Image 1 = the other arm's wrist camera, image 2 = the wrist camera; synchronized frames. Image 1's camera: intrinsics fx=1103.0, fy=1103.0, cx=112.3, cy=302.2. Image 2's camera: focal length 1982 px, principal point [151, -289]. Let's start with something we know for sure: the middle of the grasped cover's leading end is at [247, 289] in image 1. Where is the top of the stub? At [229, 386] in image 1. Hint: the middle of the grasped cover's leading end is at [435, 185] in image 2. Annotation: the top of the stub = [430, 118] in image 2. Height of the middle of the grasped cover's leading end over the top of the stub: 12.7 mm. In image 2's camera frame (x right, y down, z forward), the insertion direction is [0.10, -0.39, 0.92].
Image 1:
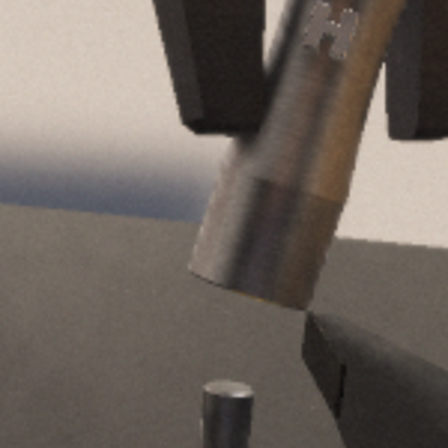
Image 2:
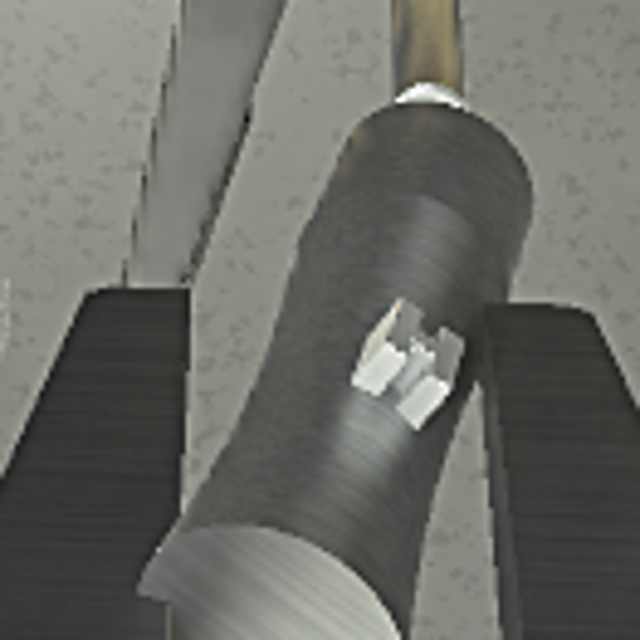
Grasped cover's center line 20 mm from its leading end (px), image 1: [301, 128]
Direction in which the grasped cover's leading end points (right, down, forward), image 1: [-0.30, 0.94, 0.15]
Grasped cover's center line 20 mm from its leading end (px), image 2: [378, 341]
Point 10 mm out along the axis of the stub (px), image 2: [433, 190]
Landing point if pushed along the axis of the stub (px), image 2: [431, 93]
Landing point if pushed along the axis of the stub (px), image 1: [237, 392]
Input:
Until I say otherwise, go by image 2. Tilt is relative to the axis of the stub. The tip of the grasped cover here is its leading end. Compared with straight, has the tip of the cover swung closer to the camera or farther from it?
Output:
farther
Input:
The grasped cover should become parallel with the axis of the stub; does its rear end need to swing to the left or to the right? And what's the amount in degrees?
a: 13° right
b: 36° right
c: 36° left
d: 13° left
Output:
a
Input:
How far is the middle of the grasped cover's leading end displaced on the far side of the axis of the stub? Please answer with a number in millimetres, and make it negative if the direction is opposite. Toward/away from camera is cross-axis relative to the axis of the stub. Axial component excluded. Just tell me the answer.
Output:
-2.4
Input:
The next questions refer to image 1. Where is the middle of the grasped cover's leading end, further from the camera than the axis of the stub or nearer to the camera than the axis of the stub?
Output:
Nearer
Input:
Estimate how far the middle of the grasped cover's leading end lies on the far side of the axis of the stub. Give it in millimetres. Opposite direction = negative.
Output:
-2.2
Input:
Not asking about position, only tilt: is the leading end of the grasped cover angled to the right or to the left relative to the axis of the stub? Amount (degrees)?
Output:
13° left
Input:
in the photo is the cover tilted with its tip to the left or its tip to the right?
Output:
left
